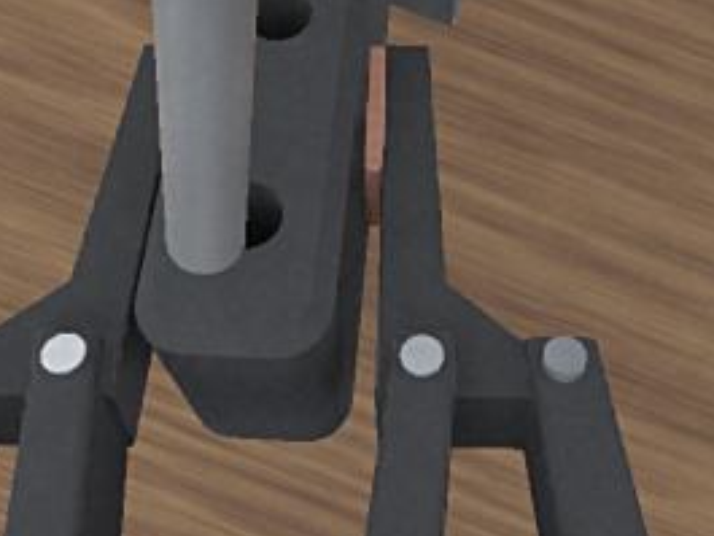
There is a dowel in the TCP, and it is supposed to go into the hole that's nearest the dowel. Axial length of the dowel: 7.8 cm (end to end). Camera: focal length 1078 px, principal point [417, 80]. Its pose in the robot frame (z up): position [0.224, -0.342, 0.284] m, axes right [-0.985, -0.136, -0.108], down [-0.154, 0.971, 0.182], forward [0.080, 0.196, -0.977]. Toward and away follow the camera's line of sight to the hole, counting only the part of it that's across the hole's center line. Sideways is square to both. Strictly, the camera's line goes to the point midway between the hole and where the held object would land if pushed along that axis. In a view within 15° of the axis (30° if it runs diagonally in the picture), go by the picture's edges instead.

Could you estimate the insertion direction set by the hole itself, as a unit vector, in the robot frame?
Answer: [-0.03, 0.69, -0.73]
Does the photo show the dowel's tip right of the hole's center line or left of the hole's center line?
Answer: left
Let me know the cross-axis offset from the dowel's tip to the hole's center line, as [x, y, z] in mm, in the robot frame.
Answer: [-0.6, -5.7, -5.4]
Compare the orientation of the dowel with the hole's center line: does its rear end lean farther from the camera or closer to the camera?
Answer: farther
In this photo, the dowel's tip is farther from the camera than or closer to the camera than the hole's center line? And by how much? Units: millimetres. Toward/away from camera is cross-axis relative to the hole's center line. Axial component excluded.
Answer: 6.3 mm closer
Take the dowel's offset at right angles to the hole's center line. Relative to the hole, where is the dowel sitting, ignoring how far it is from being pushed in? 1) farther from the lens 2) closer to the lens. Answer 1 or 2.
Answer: 2
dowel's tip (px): [205, 239]
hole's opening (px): [246, 215]
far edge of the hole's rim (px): [234, 184]
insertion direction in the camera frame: [0.01, 0.54, 0.84]
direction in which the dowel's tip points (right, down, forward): [-0.15, 0.62, 0.77]
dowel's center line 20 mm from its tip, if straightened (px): [164, 142]
